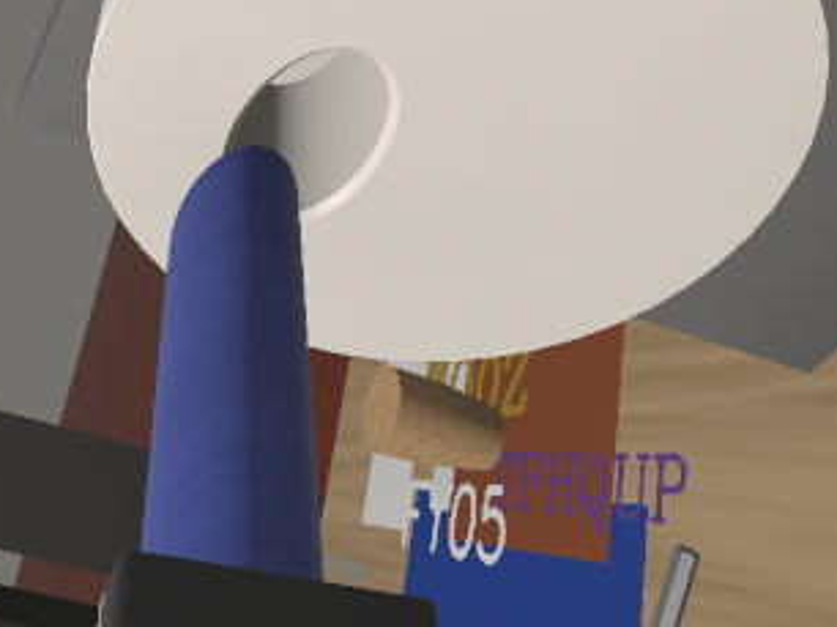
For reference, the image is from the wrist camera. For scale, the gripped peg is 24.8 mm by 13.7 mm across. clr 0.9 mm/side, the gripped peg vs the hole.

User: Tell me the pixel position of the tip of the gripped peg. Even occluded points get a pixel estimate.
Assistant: (232, 232)
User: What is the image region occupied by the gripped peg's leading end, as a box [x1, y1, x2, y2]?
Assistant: [168, 145, 298, 313]
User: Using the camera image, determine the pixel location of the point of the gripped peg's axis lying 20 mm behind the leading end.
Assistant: (230, 364)
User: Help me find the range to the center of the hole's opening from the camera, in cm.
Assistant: 12.9 cm
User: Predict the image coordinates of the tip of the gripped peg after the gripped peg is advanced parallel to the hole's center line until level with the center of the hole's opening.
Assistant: (234, 206)
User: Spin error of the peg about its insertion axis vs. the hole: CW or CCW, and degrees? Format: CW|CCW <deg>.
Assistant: CCW 7
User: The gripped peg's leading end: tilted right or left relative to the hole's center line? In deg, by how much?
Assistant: 1° left
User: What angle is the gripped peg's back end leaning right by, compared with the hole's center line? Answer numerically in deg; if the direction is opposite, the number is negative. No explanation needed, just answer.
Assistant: 1
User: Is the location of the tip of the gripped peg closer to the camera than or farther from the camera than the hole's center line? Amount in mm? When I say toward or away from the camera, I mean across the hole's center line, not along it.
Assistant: 10.1 mm farther
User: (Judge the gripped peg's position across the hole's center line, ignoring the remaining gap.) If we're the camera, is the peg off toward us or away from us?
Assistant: away from us
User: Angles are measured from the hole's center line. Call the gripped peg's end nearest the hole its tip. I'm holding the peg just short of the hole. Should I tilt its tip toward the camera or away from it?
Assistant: Toward the camera.
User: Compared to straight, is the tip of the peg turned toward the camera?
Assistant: No
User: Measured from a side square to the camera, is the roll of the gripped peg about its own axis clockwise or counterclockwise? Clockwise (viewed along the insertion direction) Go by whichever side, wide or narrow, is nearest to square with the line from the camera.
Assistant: Clockwise
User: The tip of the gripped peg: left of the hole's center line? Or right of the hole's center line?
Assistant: Left
